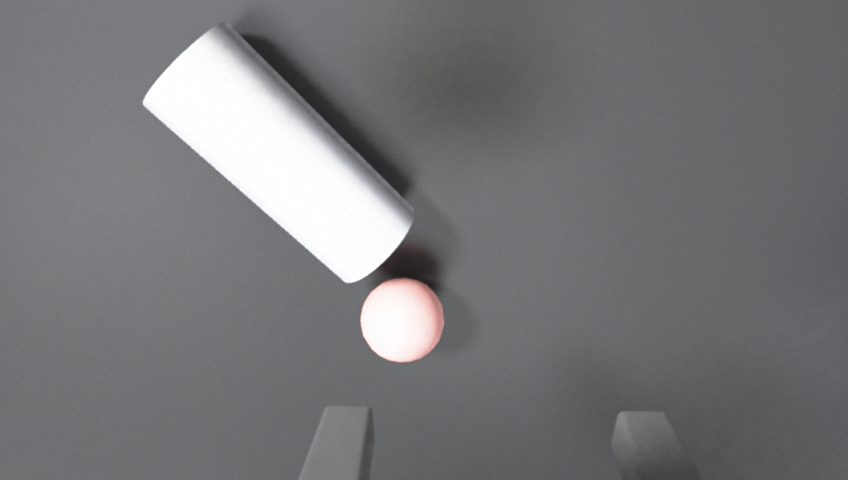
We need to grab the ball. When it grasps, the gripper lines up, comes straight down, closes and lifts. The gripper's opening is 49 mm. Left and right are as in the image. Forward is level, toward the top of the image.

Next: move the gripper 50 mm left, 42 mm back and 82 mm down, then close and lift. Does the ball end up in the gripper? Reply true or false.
false

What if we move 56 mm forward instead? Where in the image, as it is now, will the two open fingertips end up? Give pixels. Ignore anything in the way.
[357, 170] and [675, 171]

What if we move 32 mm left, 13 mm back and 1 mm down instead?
[233, 458] and [455, 463]

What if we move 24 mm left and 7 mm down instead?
[266, 397] and [492, 401]

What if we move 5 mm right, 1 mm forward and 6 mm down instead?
[400, 398] and [632, 402]

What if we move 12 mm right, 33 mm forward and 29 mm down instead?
[435, 218] and [661, 219]

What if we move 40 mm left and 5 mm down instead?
[193, 401] and [419, 405]

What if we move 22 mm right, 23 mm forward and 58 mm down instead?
[474, 202] and [656, 203]
